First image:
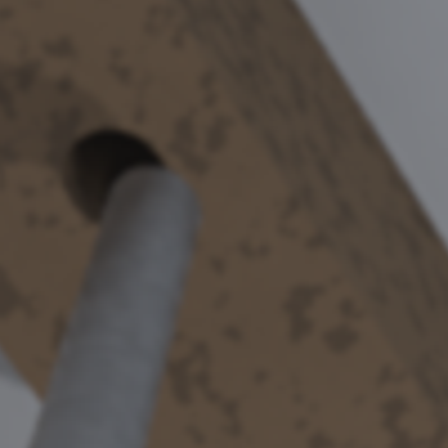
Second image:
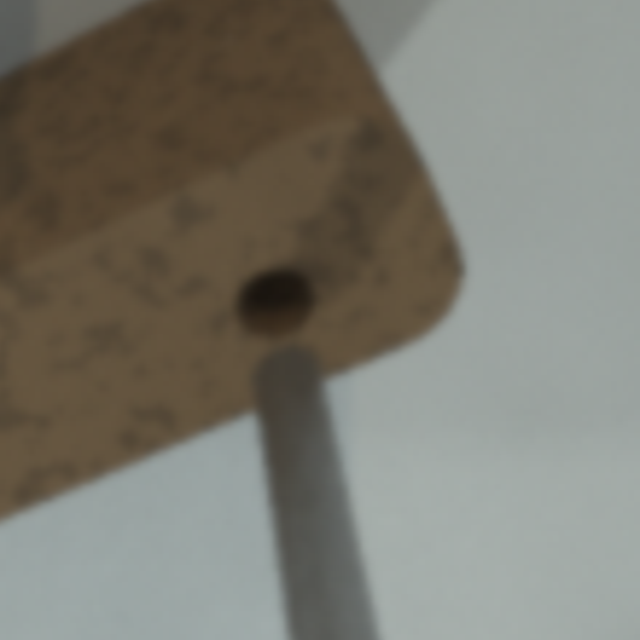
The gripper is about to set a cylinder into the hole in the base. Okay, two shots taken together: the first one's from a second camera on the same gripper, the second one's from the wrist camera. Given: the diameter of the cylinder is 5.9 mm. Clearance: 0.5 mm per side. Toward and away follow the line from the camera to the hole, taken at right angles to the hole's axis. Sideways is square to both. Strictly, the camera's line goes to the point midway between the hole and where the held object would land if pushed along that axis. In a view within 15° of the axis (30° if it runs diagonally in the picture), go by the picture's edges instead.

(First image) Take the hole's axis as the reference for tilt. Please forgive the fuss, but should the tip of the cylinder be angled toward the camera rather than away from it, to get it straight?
No

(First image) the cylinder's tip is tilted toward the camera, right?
yes

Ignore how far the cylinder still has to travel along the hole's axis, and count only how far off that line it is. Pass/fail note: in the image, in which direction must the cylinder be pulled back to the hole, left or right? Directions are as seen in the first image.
Left

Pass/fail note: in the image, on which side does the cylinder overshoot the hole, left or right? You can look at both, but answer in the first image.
Right

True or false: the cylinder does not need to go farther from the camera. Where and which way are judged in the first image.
False
